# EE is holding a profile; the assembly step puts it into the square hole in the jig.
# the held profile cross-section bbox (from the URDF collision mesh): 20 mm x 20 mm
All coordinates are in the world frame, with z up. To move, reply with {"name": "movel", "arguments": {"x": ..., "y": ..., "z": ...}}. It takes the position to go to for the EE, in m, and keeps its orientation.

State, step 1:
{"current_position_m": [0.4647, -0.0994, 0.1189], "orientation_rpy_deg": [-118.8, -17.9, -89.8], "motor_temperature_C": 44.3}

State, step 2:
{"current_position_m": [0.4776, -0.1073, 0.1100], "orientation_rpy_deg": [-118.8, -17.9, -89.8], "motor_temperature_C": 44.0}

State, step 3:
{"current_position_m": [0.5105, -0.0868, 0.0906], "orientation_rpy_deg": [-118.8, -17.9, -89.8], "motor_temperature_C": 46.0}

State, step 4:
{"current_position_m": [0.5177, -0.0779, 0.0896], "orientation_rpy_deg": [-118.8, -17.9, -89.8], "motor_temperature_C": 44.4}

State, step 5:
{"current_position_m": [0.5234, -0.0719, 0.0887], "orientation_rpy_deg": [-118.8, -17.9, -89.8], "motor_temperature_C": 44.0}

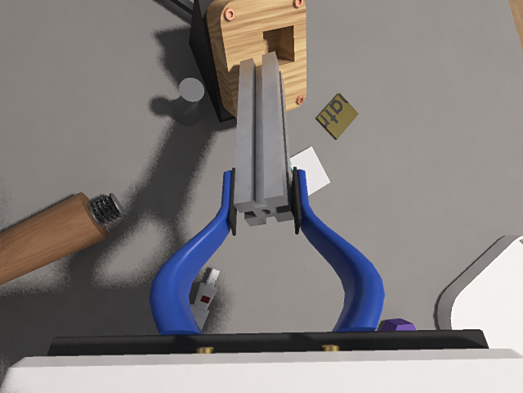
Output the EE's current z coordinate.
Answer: 0.0887 m

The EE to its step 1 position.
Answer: {"name": "movel", "arguments": {"x": 0.4647, "y": -0.0994, "z": 0.1189}}
